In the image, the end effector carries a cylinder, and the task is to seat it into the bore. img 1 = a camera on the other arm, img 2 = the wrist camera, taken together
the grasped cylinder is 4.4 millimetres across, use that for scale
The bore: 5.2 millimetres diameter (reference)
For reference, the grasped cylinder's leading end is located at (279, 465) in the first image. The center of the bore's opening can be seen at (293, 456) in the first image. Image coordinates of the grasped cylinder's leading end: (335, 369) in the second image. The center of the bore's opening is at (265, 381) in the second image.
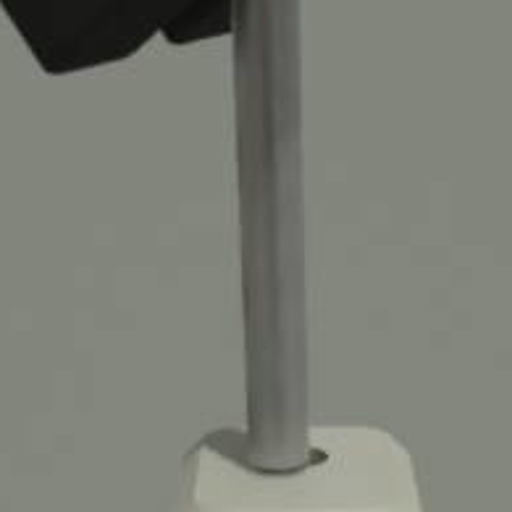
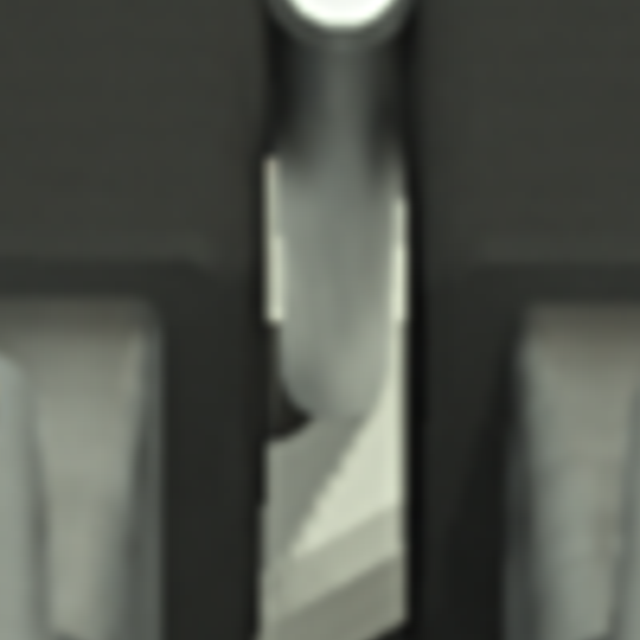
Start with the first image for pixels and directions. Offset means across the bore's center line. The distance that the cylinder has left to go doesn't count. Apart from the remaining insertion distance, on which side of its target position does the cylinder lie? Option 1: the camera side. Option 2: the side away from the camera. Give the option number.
1
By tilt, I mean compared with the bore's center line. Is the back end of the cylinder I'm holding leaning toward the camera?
Yes.
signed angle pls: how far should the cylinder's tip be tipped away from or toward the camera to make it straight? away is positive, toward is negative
-3°
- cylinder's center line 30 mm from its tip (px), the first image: (266, 34)
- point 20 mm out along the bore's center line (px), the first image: (291, 183)
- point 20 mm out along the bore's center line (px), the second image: (228, 273)
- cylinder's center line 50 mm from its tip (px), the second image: (340, 20)
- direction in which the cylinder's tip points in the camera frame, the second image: [-0.03, 0.42, 0.91]
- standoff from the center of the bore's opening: 0 mm
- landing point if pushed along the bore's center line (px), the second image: (336, 370)
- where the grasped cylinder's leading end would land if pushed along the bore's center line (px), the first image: (279, 468)
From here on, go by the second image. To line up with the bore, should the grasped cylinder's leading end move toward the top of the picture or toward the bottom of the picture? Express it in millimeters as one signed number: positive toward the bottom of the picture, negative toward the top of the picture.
0
